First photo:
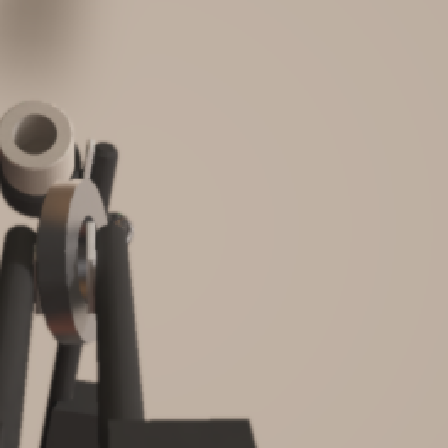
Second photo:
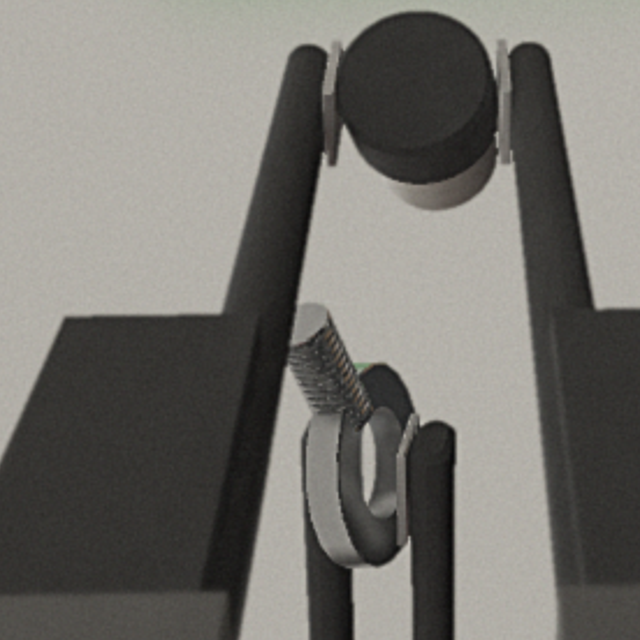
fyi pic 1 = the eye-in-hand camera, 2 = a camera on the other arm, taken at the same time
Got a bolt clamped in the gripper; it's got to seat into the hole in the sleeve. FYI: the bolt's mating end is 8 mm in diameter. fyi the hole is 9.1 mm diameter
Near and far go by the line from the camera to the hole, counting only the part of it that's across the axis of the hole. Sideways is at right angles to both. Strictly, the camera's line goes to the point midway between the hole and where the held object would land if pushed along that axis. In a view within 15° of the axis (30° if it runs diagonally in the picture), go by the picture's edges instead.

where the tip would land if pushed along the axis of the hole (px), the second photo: [293, 313]
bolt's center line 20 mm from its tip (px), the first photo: [86, 253]
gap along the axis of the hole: 4.1 mm
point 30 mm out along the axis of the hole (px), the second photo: [464, 228]
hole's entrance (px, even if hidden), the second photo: [438, 155]
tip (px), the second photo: [300, 322]
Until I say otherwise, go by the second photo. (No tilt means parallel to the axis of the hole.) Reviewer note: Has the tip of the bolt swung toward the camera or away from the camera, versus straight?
The tip has swung 34.3° away from the camera.
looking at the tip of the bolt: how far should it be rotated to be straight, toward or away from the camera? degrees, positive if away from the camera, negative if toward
-34.3°
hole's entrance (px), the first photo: [34, 134]
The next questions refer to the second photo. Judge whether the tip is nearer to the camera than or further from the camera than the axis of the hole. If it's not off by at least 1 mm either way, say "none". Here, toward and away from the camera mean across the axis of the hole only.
nearer
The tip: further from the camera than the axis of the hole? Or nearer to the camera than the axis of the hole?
nearer
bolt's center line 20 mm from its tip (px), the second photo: [351, 429]
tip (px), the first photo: [113, 231]
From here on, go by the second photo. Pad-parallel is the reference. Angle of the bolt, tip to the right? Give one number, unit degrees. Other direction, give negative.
-15.2
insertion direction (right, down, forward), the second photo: [-0.10, -0.43, -0.90]
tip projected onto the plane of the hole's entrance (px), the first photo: [113, 238]
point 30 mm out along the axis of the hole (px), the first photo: [25, 58]
